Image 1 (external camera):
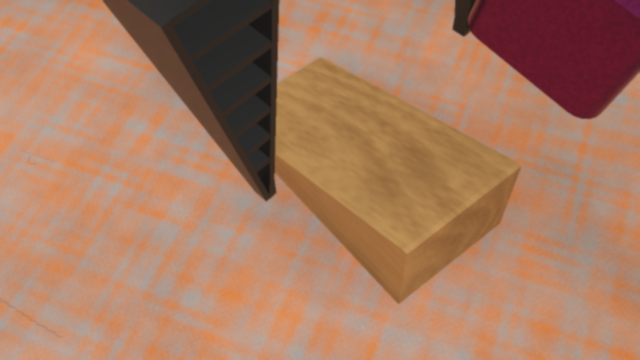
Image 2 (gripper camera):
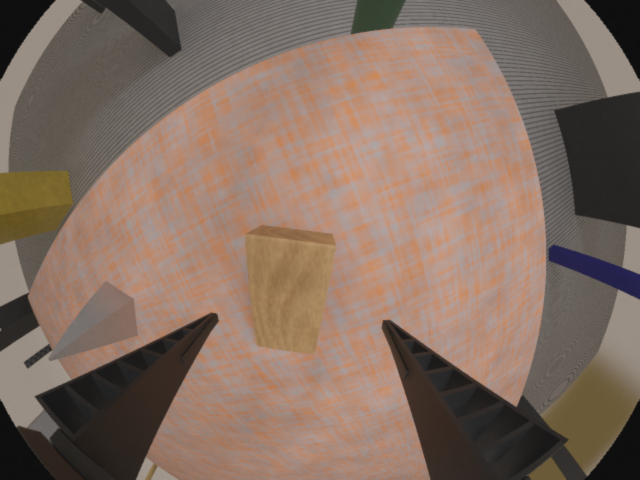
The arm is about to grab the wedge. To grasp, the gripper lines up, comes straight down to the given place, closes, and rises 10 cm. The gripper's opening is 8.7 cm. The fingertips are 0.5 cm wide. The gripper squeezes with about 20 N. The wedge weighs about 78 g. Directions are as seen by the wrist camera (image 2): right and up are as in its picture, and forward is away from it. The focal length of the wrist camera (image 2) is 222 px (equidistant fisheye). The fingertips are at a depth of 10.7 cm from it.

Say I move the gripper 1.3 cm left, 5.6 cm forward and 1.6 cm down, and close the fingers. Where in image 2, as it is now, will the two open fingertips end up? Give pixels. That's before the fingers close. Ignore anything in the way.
(235, 312) and (345, 317)

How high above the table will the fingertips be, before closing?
1.6 cm

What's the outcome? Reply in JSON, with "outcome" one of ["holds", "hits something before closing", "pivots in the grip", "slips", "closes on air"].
{"outcome": "holds"}

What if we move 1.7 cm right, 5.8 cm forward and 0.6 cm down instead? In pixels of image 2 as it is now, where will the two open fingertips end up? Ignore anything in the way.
(271, 301) and (382, 303)
